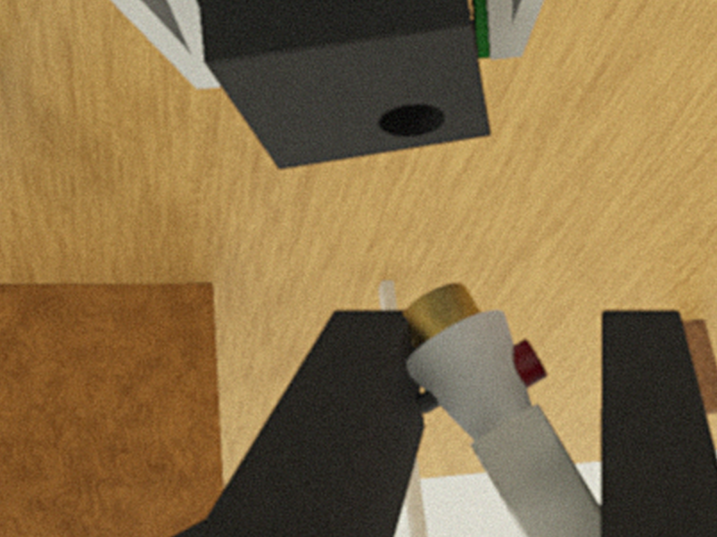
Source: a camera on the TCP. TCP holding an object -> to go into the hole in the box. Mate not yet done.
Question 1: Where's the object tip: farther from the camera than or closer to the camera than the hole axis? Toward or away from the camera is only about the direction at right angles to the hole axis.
closer
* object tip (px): x=432, y=302
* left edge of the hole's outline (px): x=378, y=124
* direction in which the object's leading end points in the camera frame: [-0.52, -0.82, 0.21]
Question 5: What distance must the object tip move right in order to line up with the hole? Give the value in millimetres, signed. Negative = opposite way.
+0.9
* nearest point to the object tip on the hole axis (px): x=443, y=322
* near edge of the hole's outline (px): x=409, y=104
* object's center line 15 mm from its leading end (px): x=497, y=412
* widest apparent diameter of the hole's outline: 67 px
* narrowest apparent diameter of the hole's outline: 32 px
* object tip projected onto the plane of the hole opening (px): x=399, y=88
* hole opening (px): x=412, y=120
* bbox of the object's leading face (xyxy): [400, 282, 463, 322]
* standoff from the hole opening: 28.2 mm
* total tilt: 20 degrees
